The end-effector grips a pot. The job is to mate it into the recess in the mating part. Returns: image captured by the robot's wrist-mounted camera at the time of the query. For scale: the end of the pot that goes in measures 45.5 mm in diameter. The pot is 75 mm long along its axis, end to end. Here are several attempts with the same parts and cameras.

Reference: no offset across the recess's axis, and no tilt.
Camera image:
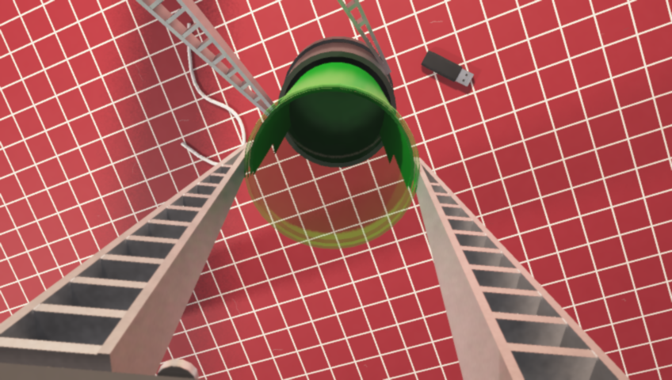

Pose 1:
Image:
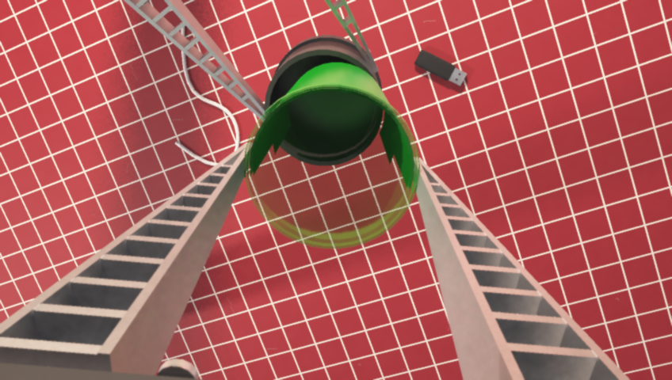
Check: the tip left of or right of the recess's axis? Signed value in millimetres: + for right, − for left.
6
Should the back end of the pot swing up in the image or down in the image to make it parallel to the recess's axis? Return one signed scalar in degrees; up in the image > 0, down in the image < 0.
0
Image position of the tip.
(336, 112)
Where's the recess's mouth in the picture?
(323, 110)
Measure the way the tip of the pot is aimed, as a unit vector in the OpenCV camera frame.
[0.02, -0.40, 0.92]

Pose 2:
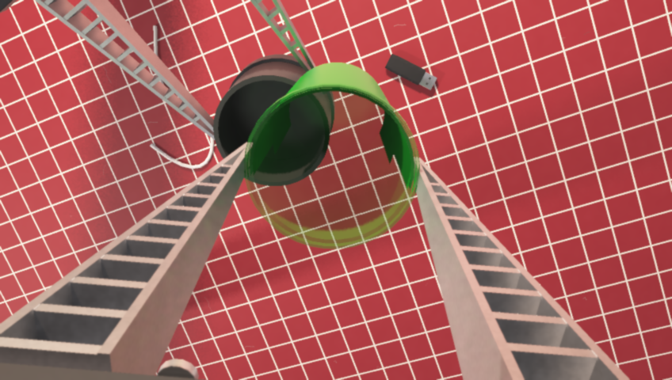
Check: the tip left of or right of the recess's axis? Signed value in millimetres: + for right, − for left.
27
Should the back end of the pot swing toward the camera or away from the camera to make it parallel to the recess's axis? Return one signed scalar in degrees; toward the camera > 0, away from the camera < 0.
-2
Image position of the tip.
(336, 112)
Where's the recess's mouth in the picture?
(271, 133)
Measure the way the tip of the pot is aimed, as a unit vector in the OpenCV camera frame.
[0.02, -0.40, 0.92]

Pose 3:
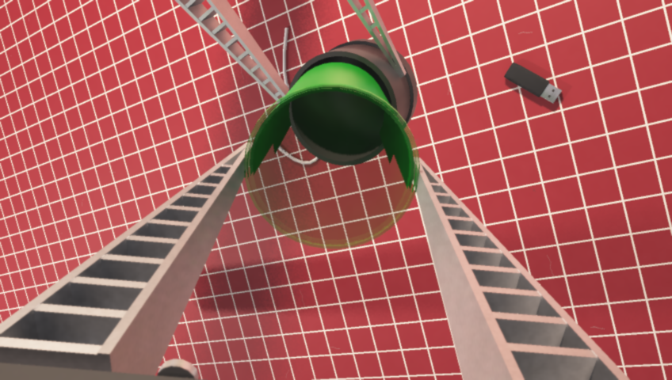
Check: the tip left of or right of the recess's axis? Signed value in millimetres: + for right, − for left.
1
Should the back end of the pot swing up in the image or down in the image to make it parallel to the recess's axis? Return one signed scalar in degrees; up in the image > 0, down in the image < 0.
1
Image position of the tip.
(336, 112)
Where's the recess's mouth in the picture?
(340, 110)
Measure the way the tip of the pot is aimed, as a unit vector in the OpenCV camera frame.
[0.02, -0.40, 0.92]

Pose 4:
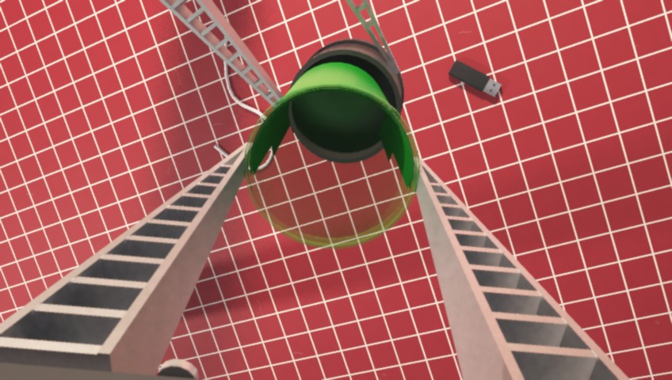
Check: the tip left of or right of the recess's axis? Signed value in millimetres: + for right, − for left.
-2
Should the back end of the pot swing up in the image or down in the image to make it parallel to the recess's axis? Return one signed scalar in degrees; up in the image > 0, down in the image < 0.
2
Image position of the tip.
(336, 112)
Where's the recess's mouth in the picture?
(343, 108)
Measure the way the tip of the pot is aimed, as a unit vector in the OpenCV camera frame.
[0.02, -0.40, 0.92]

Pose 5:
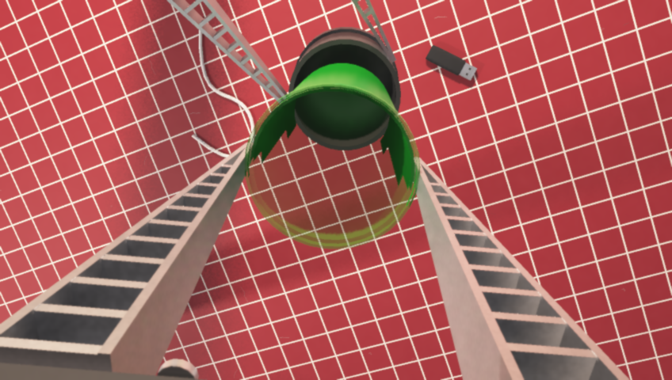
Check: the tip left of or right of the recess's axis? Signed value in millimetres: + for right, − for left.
-1
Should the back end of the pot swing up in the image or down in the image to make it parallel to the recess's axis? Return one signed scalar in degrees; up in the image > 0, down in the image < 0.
0
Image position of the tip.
(342, 113)
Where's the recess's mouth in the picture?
(344, 97)
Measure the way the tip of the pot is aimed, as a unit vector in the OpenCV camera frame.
[0.06, -0.39, 0.92]
